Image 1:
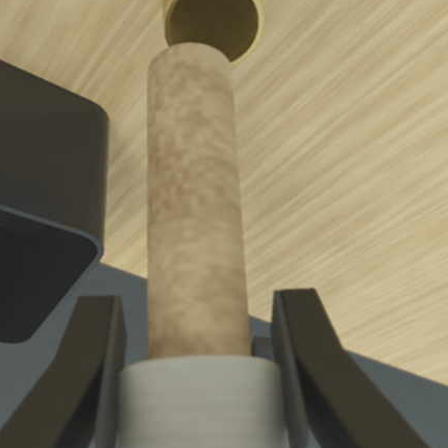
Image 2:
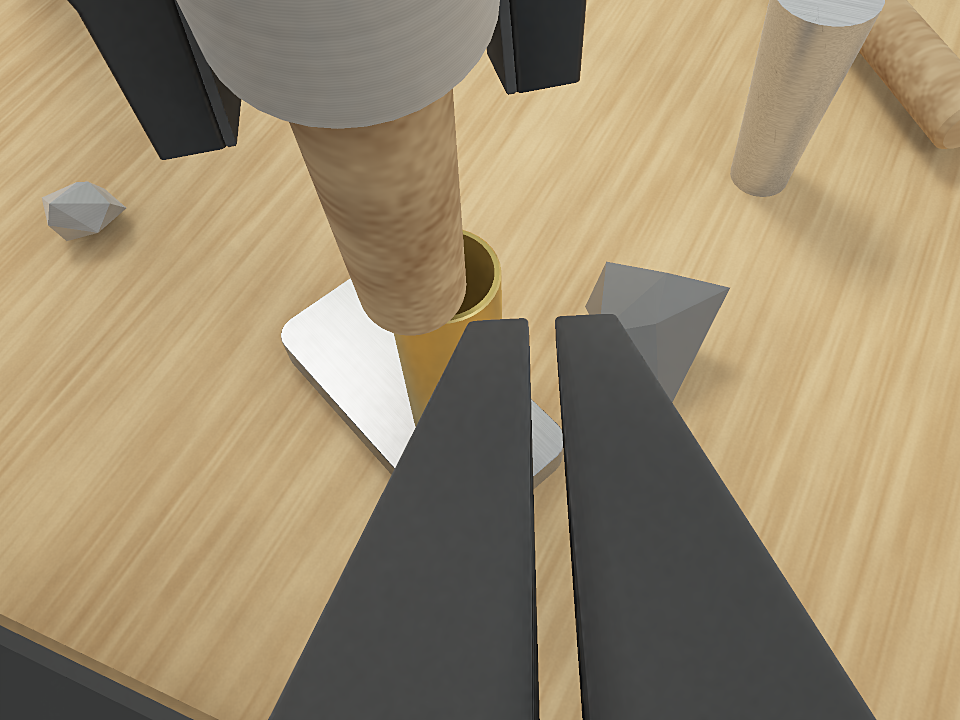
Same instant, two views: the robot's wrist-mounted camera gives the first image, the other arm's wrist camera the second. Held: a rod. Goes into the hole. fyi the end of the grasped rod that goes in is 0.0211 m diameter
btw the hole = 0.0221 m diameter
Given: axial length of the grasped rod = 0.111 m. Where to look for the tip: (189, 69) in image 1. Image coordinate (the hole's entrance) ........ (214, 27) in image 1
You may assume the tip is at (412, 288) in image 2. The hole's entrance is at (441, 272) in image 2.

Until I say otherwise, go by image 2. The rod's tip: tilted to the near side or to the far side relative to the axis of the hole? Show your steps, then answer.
Tip at (412, 288)
50 mm back along its center line: (379, 141)
If it were straight, that would be at (376, 84)
The difference has a component of 51.4 px to the near side
At about 5.01 px/mm, that's 51.4 / 5.01 = 10.3 mm
Its tail end leans asin(10.3 / 50) = 12° that way, so its tip points to the far side
Final answer: Far side
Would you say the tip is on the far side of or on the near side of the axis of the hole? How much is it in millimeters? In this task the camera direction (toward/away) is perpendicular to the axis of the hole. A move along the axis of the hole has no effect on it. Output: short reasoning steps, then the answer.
Image 2: tip at (412, 288), hole at (441, 272)
Image 1: tip at (189, 69), hole at (214, 27)
Let g be the gap along the axis, d the offset away from image 2's camera, and s the offset to the right in image 2
s ≈ -6.2 mm
In image 2 it looks -2.5 mm out along the axis: 0.6 g + 0.8 d + 0.02 s = -2.5
In image 1 it looks 8.5 mm out along the axis: 0.54 g - 0.83 d + 0.14 s = 8.5
Solving: g = 5.9 mm, d = -7.4 mm
Final answer: Near side, 7.4 mm
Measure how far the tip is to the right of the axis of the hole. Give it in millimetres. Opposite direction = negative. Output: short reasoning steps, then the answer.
Tip at (412, 288), hole at (441, 272)
Gap along the axis ≈ 6.0 mm
Pushed straight in, it lands at (415, 306)
Its miss has a component of 30.1 px left
Scale that way ≈ 4.89 px/mm
Offset = 30.1 / 4.89 = 6.2 mm
Final answer: -6.2
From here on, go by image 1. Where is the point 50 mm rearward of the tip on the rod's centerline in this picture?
(195, 253)
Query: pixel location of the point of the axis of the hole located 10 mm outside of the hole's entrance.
(217, 52)
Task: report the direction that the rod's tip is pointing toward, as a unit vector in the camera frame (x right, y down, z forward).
[-0.03, -0.94, 0.34]
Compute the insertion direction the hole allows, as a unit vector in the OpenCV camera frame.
[-0.05, -0.85, 0.52]
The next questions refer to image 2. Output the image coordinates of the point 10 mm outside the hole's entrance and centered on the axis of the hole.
(437, 242)
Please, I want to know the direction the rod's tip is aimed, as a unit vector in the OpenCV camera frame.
[0.01, 0.32, 0.95]
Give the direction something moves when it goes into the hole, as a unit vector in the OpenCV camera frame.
[0.03, 0.51, 0.86]
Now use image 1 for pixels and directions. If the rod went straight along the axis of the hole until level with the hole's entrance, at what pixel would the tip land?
(188, 54)
